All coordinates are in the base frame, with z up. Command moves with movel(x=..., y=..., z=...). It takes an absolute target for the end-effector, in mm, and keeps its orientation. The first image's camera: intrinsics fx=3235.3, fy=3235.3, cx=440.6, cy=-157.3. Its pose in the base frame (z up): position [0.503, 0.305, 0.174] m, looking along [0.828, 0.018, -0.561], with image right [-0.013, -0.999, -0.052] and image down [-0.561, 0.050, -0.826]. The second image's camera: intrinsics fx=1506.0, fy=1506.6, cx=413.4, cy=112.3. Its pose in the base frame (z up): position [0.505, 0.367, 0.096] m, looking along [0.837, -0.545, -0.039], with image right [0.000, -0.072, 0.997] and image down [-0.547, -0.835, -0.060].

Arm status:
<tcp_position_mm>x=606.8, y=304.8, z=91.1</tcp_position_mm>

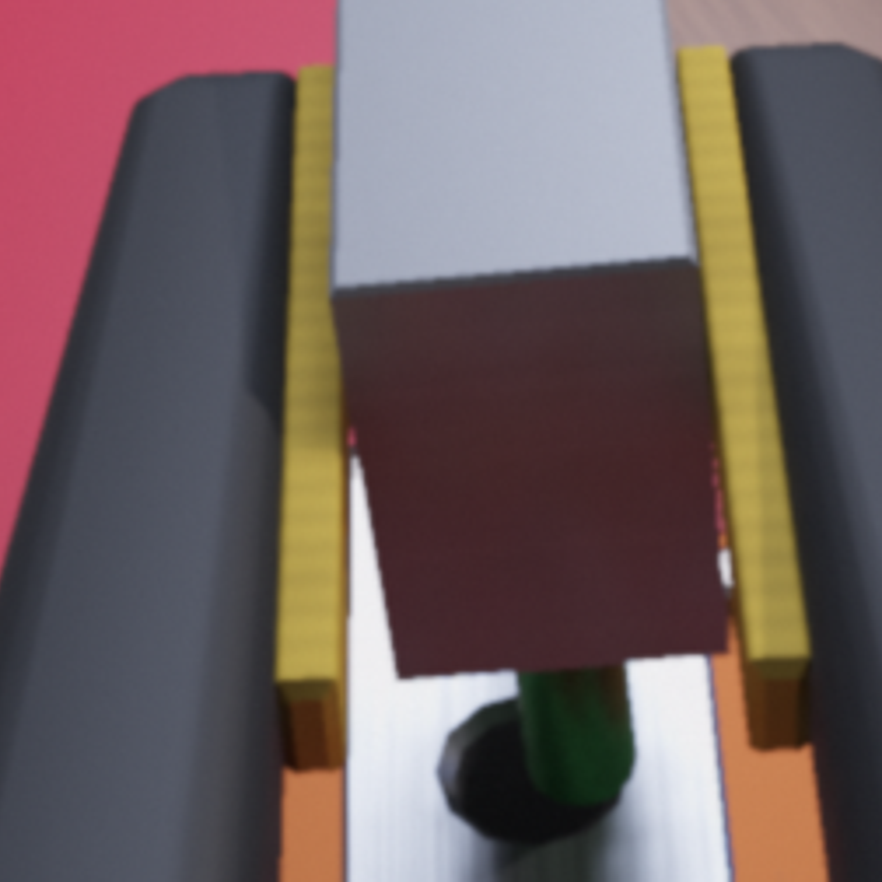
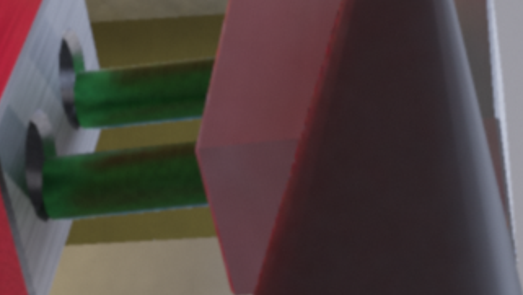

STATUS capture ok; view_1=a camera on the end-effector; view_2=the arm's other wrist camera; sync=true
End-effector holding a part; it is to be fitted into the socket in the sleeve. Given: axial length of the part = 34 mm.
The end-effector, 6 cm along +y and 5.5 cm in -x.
movel(x=551.8, y=364.8, z=91.1)
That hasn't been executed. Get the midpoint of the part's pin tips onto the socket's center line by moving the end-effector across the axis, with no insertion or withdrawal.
movel(x=606.8, y=307.0, z=91.1)
